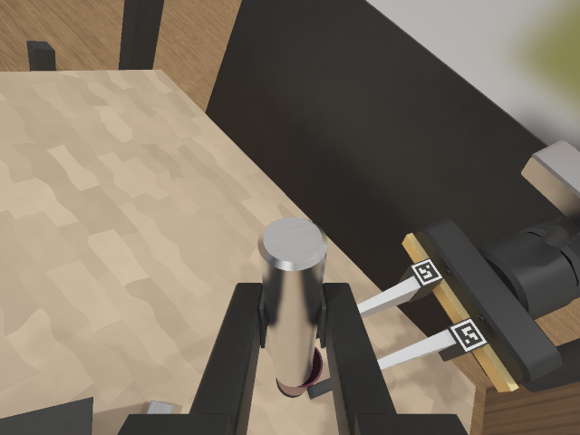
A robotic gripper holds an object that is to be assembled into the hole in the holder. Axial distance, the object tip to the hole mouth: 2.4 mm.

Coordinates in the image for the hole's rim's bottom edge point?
(301, 385)
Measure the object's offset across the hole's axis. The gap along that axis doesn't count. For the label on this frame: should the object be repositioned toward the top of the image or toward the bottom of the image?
Top
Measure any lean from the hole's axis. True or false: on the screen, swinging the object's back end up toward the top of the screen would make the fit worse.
True
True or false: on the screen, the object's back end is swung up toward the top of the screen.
True
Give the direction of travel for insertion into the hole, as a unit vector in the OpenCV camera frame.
[-0.08, 0.58, 0.81]
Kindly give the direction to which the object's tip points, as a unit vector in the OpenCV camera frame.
[0.00, 0.72, 0.70]
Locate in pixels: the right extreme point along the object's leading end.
(308, 366)
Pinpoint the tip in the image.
(292, 366)
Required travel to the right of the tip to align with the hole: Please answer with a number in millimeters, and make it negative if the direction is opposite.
5.7
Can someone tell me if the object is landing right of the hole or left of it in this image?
It's landing left of it.
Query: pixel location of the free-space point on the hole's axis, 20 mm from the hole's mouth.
(305, 356)
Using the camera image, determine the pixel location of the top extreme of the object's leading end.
(292, 350)
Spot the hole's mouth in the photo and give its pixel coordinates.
(301, 362)
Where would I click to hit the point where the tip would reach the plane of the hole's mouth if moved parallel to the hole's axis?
(292, 367)
